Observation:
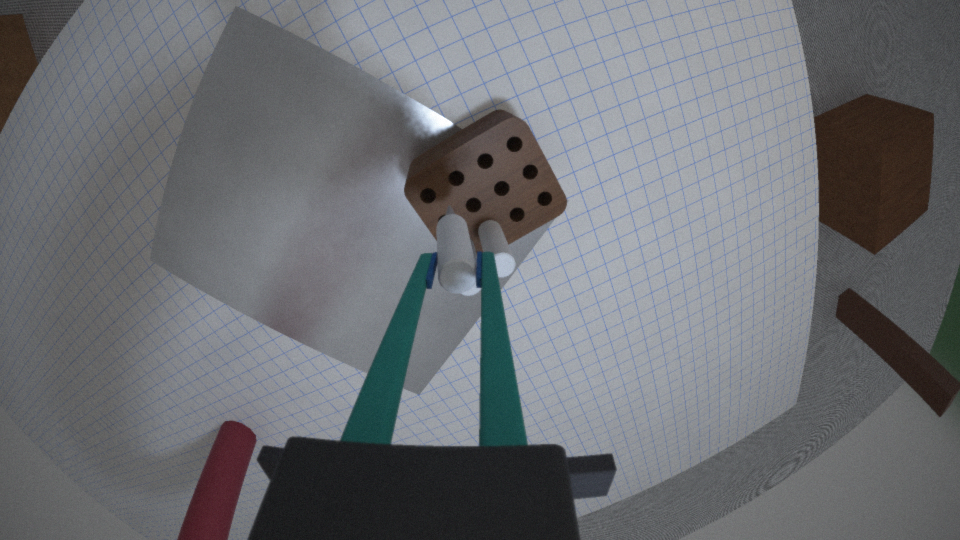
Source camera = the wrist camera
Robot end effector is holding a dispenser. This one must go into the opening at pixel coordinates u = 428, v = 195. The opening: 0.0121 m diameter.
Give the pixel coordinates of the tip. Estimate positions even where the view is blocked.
[449, 207]
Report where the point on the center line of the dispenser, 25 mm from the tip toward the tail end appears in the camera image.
[450, 219]
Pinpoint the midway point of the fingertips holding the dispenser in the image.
[457, 256]
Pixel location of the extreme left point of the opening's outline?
[420, 196]
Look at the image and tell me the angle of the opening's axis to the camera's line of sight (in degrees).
17 degrees
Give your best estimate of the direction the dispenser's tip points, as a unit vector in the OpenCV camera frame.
[-0.12, -0.47, 0.87]
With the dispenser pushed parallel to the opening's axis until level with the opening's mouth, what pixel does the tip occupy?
[448, 195]
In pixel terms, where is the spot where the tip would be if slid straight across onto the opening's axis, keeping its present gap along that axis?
[427, 207]
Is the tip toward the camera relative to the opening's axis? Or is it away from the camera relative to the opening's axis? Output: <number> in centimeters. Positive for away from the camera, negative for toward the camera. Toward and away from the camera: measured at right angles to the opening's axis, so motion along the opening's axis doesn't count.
0.0
